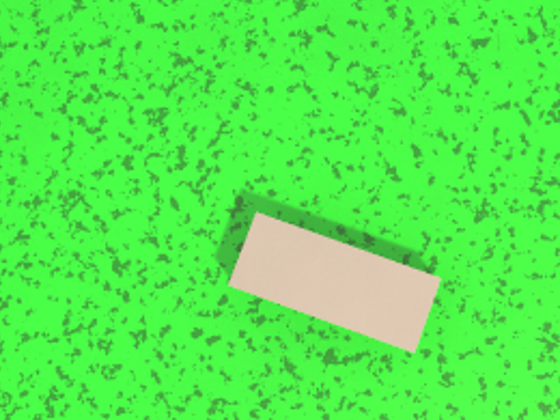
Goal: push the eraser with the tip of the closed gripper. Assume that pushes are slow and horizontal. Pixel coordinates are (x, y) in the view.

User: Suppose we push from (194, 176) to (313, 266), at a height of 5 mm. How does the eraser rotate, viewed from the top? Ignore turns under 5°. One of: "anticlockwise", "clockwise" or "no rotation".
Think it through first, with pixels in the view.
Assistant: In the view, it goes mostly right.
The center of mass is at (336, 283).
The push's line passes through the center of mass.
Pushing right, through the center of mass, slides it with almost no turn.
Answer: no rotation
